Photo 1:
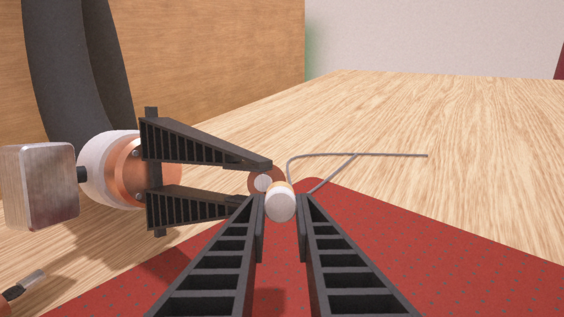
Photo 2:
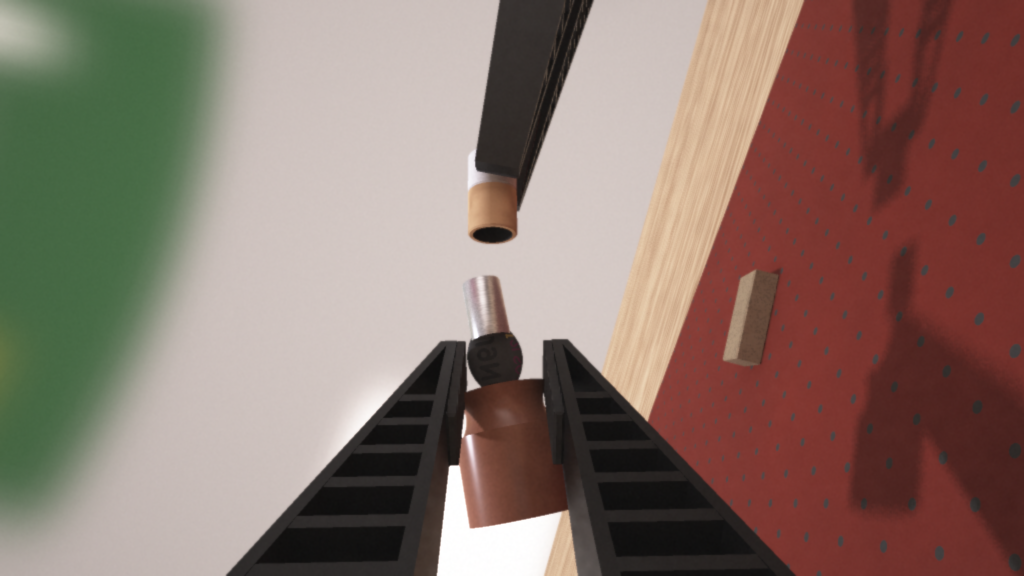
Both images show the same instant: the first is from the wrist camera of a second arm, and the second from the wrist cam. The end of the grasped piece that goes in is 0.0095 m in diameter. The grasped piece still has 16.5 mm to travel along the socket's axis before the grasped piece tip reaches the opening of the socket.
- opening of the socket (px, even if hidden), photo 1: (280, 194)
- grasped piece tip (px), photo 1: (262, 183)
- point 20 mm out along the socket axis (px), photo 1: (280, 186)
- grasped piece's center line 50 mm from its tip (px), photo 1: (267, 182)
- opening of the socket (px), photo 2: (492, 235)
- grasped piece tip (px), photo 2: (480, 282)
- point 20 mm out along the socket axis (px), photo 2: (493, 306)
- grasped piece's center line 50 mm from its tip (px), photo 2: (520, 492)
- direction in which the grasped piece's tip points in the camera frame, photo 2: [-0.19, -0.93, 0.31]
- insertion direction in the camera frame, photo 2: [-0.02, -0.95, 0.32]
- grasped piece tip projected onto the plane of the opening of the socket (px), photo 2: (480, 221)
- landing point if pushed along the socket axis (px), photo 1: (261, 189)

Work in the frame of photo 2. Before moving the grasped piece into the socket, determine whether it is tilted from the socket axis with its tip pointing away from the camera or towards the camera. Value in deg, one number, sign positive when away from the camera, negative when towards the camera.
0

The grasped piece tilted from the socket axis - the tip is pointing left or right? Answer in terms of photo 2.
left

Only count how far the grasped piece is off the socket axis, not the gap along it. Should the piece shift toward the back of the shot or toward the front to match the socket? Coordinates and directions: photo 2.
Toward the back

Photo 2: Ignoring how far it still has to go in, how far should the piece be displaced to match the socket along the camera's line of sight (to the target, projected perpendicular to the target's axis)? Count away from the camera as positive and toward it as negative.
+8.8 mm
